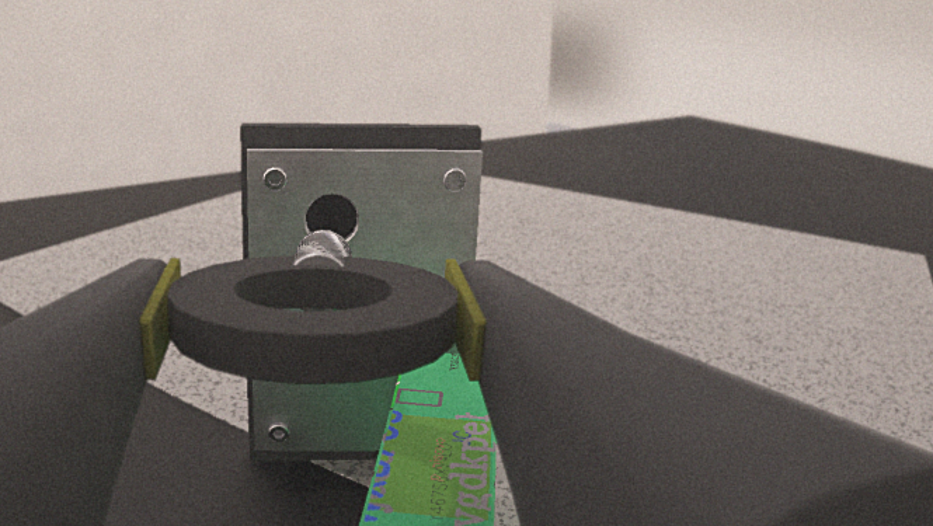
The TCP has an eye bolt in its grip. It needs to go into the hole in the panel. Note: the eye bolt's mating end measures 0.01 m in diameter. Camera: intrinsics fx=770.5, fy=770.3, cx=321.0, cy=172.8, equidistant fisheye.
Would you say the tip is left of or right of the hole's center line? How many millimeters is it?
left, 2 mm
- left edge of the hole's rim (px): (305, 221)
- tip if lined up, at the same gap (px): (334, 257)
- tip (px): (323, 257)
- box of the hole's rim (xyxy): [305, 195, 357, 244]
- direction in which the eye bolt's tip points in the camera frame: [0.05, -0.12, 0.99]
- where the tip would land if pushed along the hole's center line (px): (322, 219)
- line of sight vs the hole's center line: 17°
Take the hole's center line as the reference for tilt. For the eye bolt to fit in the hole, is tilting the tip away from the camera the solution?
No
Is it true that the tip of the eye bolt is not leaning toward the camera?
Yes
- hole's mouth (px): (331, 220)
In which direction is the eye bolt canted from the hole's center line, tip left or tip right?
right
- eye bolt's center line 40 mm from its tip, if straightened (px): (327, 368)
